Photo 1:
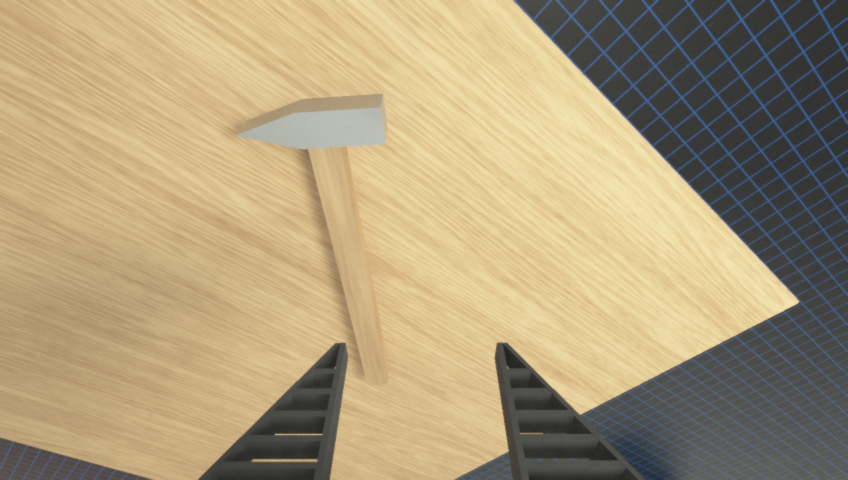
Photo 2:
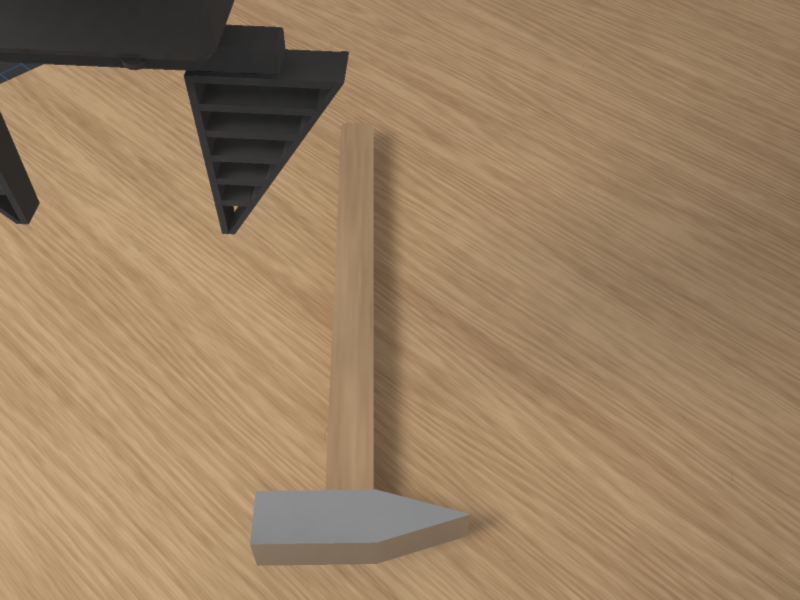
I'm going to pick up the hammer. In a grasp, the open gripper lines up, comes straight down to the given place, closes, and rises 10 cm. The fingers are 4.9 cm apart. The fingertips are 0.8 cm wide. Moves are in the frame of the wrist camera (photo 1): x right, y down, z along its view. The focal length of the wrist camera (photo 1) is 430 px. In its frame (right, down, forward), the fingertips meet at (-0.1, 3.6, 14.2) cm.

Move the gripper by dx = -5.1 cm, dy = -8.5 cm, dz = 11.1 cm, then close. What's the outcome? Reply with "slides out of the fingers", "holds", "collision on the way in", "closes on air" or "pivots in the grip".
holds
